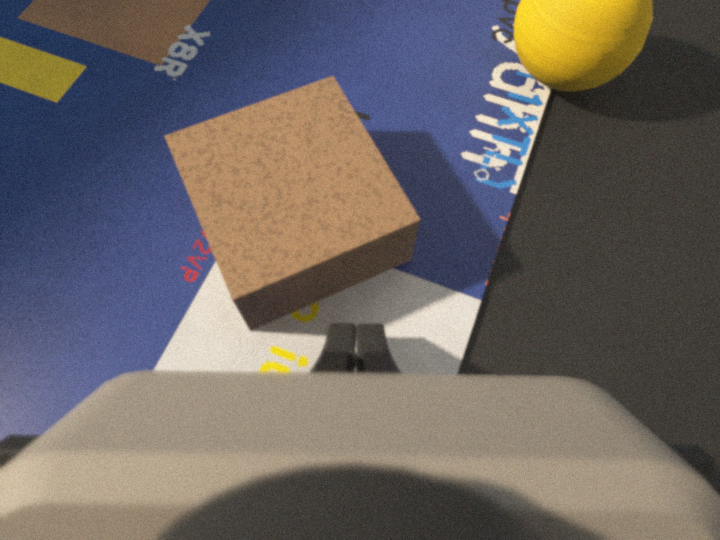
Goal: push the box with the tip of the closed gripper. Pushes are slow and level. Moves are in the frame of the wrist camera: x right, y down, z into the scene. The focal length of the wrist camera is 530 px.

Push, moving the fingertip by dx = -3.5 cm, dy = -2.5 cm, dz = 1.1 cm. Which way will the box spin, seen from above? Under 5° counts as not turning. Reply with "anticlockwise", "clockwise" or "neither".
clockwise
